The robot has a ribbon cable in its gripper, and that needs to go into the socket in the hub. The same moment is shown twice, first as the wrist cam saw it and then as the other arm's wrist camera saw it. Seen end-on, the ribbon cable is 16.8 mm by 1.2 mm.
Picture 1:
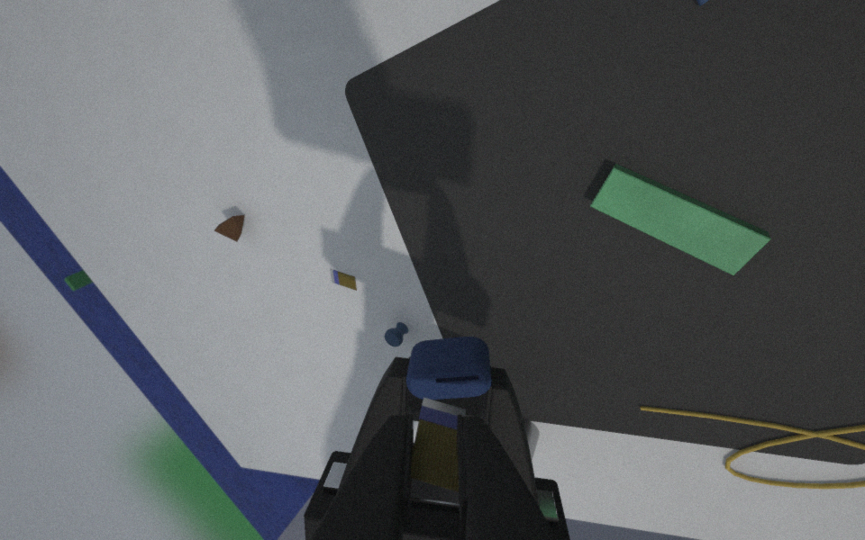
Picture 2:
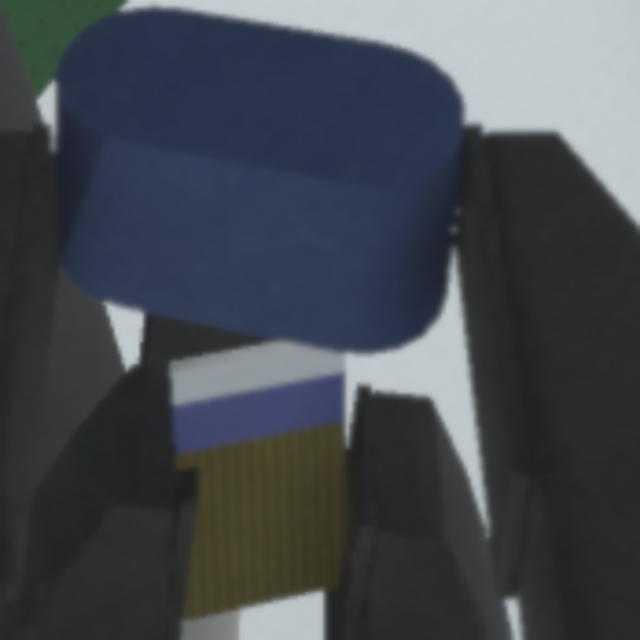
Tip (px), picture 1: [444, 404]
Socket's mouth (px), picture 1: [457, 379]
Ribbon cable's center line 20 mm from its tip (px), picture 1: [437, 450]
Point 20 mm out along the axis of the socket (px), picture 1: [455, 419]
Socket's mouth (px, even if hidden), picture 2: [214, 233]
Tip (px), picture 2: [258, 350]
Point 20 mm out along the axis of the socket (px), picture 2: [208, 397]
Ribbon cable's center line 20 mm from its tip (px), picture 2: [263, 509]
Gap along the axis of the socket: 11.9 mm
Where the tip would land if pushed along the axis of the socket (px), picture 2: [263, 250]
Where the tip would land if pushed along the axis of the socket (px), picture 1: [445, 381]

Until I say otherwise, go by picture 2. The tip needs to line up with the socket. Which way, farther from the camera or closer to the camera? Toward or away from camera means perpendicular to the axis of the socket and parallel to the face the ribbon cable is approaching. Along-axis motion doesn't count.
Farther

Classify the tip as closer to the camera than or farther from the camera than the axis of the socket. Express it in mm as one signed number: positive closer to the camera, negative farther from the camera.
1.8

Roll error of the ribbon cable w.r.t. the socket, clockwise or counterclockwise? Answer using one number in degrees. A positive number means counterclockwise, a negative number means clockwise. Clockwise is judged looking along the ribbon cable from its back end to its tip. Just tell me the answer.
-24.4

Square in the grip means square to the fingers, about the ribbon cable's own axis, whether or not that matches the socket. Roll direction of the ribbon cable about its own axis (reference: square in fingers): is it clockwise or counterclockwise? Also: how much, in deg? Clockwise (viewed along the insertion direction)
13.9 degrees clockwise

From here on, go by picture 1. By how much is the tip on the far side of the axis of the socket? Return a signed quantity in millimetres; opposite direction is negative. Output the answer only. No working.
1.7
